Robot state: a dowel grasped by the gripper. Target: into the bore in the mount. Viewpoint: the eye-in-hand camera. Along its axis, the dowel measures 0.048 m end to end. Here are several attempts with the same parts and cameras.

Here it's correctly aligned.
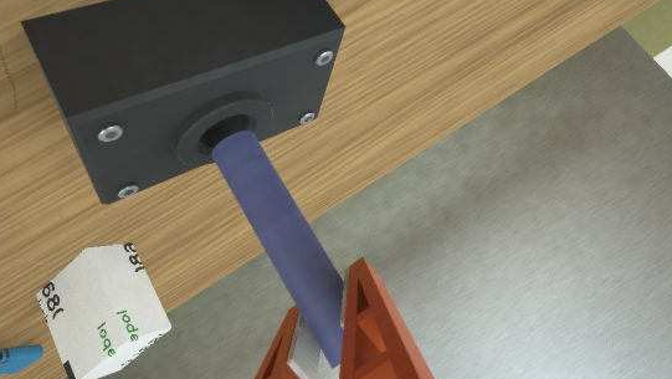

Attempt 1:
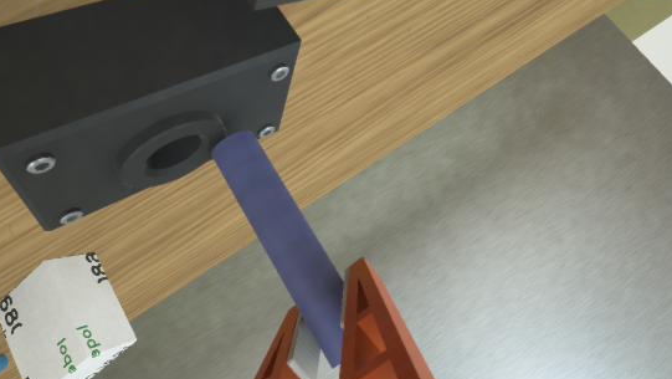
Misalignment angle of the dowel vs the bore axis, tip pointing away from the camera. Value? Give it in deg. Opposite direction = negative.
2

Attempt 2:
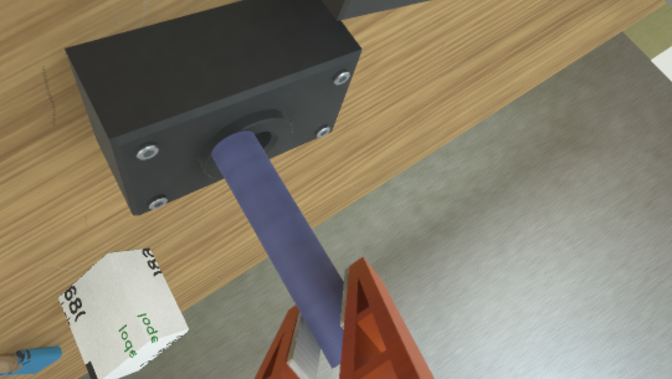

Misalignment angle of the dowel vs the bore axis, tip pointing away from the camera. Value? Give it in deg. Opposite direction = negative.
0

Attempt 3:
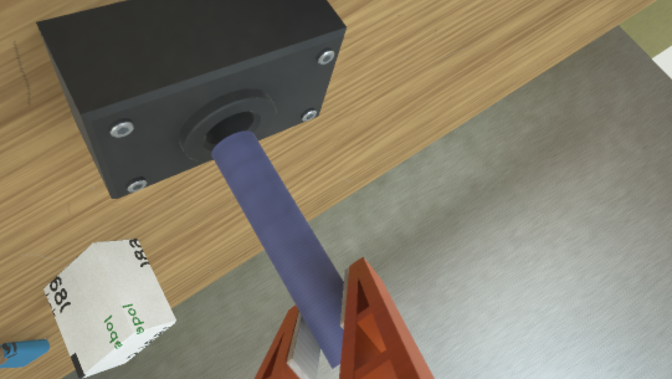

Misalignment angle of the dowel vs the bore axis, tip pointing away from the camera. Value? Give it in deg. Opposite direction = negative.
0

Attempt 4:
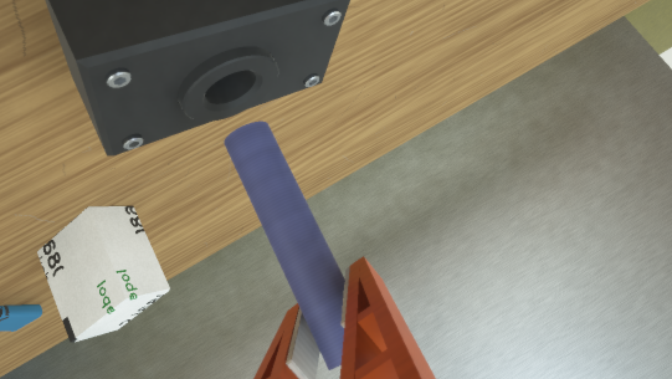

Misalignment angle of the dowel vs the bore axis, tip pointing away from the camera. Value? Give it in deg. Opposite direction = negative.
-2
